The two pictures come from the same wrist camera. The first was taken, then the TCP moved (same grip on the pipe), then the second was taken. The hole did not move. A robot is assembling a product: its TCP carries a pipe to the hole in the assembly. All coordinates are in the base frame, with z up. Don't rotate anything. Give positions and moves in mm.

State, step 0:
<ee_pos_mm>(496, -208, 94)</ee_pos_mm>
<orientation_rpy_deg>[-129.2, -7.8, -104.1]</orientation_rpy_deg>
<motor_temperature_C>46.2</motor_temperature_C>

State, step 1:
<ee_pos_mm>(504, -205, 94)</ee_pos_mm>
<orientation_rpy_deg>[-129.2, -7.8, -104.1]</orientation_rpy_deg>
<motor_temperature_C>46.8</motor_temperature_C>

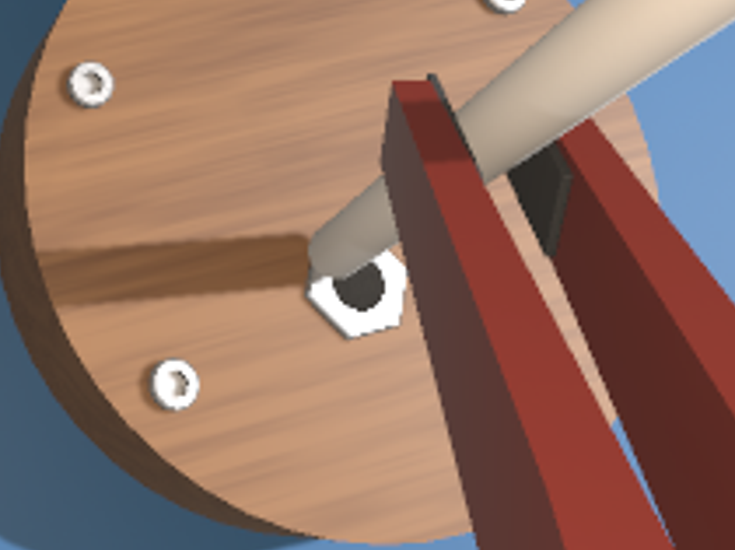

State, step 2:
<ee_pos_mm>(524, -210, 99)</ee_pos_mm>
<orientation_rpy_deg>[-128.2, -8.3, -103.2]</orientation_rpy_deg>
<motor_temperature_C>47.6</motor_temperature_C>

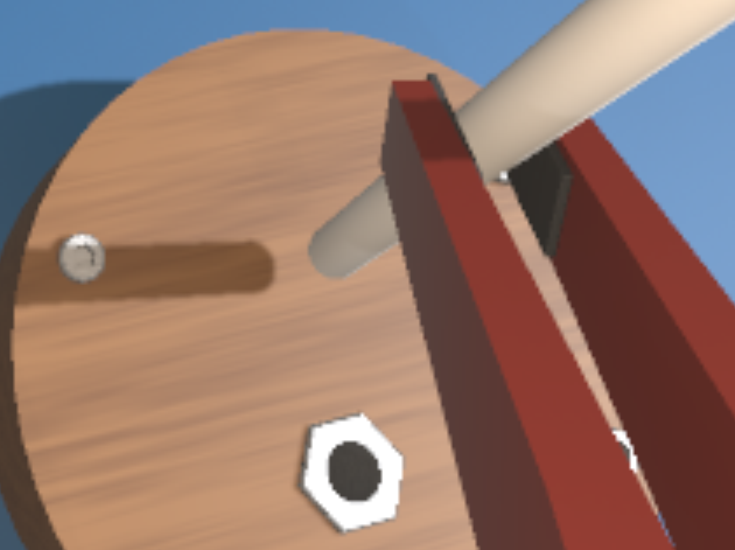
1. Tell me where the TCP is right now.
(524, -210, 99)
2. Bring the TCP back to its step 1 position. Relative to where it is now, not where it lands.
(-20, 5, -5)
